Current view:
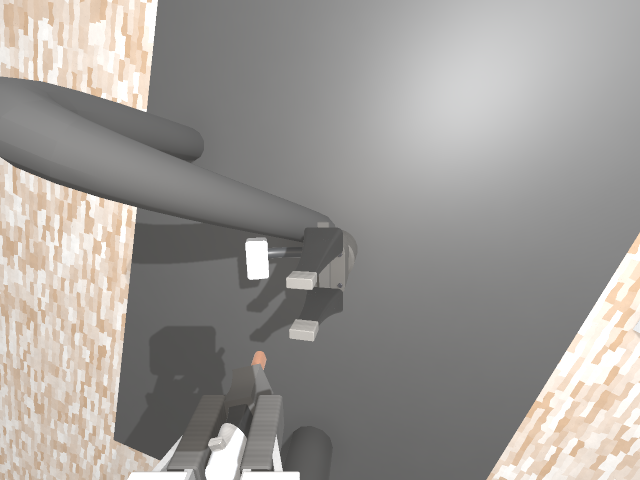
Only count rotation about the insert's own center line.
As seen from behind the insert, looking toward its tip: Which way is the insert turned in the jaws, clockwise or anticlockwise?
Anticlockwise

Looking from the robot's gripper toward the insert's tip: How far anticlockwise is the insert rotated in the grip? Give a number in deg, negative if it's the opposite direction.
15
